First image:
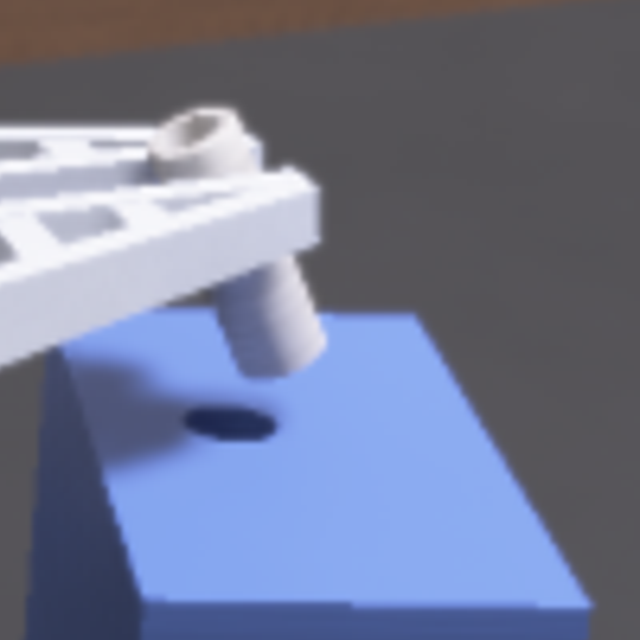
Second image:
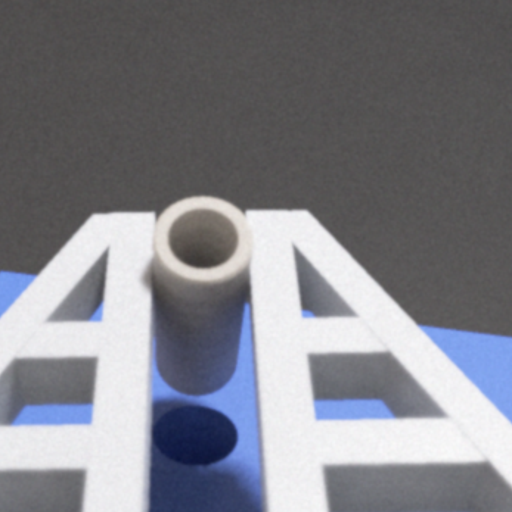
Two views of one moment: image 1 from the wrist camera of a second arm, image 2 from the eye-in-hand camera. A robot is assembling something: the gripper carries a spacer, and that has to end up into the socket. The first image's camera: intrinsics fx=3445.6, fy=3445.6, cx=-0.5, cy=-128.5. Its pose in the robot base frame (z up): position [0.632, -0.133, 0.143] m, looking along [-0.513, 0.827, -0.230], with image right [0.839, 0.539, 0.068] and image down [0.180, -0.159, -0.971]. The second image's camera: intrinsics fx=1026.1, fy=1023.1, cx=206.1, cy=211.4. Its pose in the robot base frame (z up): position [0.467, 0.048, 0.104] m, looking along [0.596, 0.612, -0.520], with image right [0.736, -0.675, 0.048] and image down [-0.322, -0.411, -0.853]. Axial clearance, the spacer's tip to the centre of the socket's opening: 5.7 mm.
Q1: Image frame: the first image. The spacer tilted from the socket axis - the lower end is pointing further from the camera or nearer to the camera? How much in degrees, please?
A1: Further, 9°

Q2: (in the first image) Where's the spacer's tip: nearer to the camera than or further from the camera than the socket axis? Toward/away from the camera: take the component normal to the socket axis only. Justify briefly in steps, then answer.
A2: The first image: lower end at (281, 354), socket at (230, 423)
The second image: lower end at (196, 357), socket at (195, 434)
Let g be the gap along the axis, d the offset away from the first image's camera, and s the offset to the right in the first image
s ≈ 3.6 mm
In the first image it looks 5.8 mm out along the axis: 0.93 g + 0.38 d = 5.8
In the second image it looks -0.3 mm across the axis (right is positive): -0.95 d + 0.33 s = -0.3
Solving: g = 5.6 mm, d = 1.6 mm
Answer: Further

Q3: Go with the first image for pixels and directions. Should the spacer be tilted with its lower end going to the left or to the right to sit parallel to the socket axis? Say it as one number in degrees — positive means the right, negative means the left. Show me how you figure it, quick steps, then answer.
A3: Lower end at (281, 354)
20 mm back along its center line: (194, 140)
If it were straight, that would be at (303, 115)
The difference has a component of 106.2 px to the left
At about 12.84 px/mm, that's 106.2 / 12.84 = 8.3 mm
Its rear end leans asin(8.3 / 20) = 25° that way, so its lower end points to the right
Answer: -25

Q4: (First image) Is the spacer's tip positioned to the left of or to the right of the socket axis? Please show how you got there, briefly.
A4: Lower end at (281, 354), socket at (230, 423)
Gap along the axis ≈ 5.7 mm
Pushed straight in, it lands at (275, 420)
Its miss has a component of 44.7 px to the right
Scale that way ≈ 12.56 px/mm
Offset = 44.7 / 12.56 = 3.6 mm
Answer: Right
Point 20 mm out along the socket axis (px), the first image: (251, 185)
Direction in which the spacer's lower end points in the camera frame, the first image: [0.36, 0.88, 0.31]
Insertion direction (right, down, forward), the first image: [-0.07, 0.97, 0.23]
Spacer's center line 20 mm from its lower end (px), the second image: (202, 244)
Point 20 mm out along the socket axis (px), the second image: (206, 248)
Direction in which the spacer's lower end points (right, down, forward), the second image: [-0.03, 0.54, 0.84]
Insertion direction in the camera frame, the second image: [-0.05, 0.85, 0.52]
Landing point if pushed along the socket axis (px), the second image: (193, 405)

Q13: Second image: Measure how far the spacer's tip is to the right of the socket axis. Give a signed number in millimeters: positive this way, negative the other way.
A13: -0.3

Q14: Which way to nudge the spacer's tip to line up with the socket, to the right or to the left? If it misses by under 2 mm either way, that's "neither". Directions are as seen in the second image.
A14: neither
